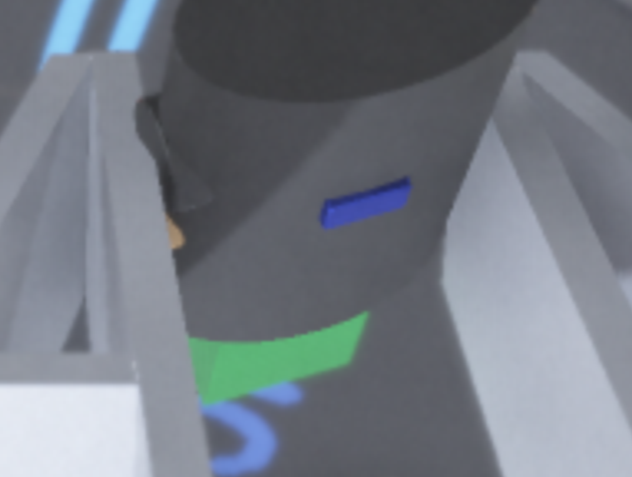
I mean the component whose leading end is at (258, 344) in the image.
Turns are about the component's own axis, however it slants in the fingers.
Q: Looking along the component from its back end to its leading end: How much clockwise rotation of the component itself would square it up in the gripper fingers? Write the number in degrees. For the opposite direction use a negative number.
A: 17.1

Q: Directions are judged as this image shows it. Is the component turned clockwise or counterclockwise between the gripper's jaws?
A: counterclockwise

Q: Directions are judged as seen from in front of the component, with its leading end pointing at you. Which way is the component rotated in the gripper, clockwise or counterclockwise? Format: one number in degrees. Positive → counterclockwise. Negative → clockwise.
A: -17.1
